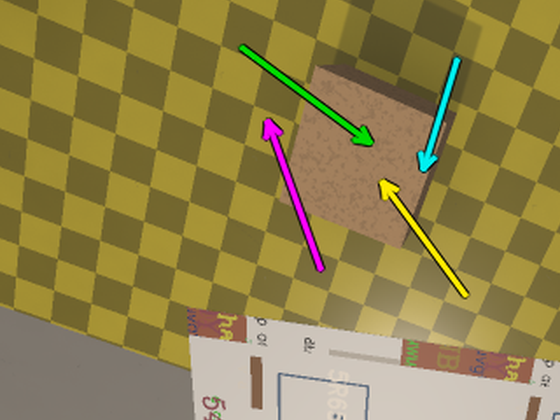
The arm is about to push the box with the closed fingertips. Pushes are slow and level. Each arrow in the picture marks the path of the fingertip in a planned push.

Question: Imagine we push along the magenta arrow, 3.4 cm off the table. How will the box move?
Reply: It slides, and turns clockwise by about 40° (seen from above).
